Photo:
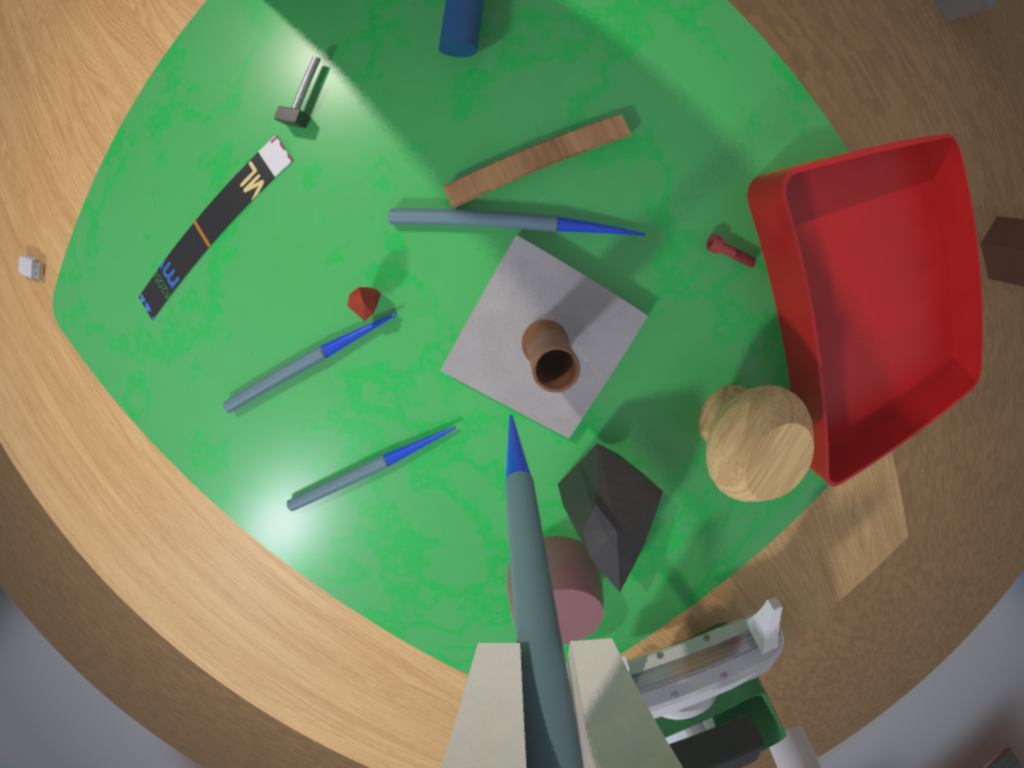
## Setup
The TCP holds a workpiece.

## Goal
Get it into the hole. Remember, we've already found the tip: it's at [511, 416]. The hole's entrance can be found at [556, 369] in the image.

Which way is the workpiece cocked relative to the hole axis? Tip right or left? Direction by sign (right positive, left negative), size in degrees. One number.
-2
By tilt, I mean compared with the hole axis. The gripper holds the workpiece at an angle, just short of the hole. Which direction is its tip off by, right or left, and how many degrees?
Left, 2 degrees
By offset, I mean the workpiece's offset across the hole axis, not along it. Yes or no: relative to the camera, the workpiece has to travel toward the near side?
Yes
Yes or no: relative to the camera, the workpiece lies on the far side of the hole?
Yes
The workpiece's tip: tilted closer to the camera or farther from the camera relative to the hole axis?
closer
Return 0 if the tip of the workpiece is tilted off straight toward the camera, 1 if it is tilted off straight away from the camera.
0
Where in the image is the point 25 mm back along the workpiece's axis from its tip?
[515, 451]
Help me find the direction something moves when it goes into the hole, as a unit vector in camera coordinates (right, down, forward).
[-0.02, -0.32, 0.95]
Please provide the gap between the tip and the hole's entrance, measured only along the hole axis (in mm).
9.6
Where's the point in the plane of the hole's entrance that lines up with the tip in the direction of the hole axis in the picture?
[510, 406]
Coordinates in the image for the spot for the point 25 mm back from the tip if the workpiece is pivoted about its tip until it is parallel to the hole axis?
[512, 449]
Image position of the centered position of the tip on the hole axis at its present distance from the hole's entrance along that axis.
[559, 377]
